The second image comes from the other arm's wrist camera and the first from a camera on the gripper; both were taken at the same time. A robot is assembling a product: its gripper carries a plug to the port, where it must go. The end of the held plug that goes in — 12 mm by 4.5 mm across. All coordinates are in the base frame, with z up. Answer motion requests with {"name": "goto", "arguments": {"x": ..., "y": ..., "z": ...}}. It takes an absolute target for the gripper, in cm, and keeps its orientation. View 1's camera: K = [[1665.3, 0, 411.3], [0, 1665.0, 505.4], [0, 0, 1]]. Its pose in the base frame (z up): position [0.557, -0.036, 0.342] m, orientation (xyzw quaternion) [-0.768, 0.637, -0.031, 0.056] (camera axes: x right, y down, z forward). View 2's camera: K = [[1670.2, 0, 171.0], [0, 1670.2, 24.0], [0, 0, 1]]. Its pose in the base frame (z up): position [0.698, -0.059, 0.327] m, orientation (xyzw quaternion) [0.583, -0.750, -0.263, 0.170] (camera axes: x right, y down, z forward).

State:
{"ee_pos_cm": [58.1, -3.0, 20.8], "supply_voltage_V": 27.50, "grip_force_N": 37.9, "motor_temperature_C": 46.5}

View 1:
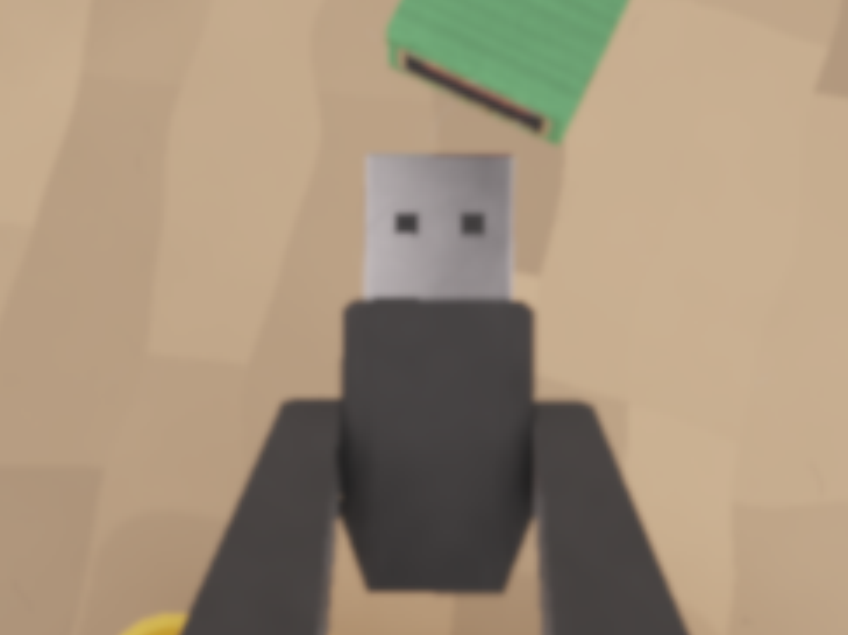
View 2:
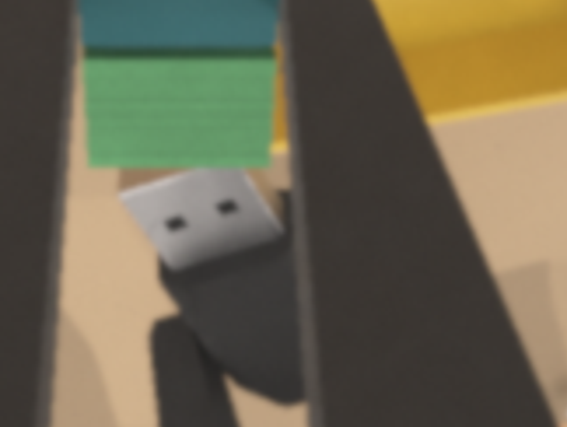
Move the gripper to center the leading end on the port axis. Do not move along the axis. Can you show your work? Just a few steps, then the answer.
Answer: Now at [58.1, -3.0, 20.8]
Move by [0.0, 0.0, 0.3]
x: 58.1 + 0.0 = 58.1
y: -3.0 + 0.0 = -3.0
z: 20.8 + 0.3 = 21.1
=> {"name": "goto", "arguments": {"x": 58.1, "y": -3.0, "z": 21.1}}
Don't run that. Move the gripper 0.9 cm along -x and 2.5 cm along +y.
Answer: {"name": "goto", "arguments": {"x": 57.2, "y": -0.5, "z": 20.8}}
